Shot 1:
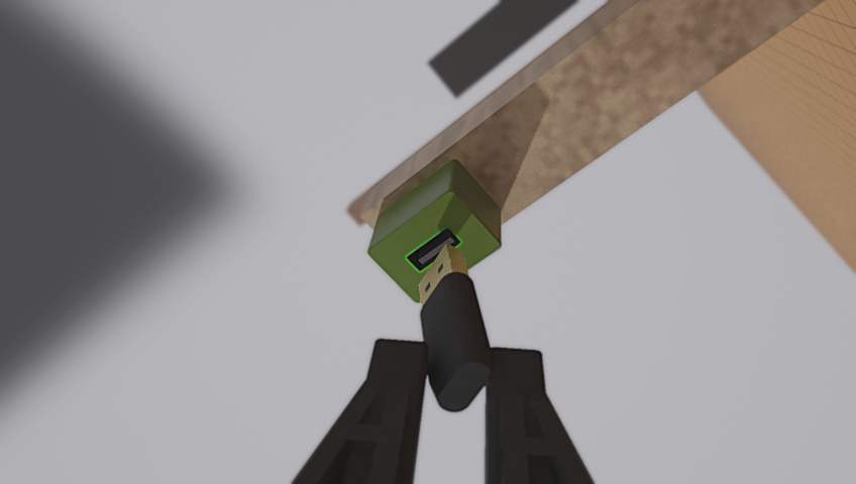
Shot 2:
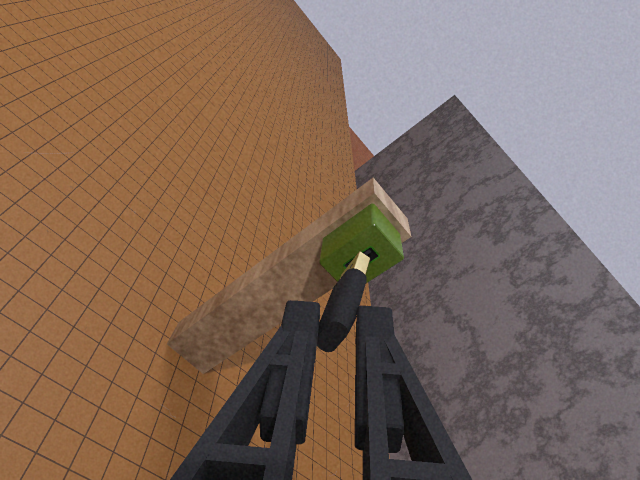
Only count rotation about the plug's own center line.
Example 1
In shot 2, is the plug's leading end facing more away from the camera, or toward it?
Away
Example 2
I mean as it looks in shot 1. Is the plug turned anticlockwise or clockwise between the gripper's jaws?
Clockwise
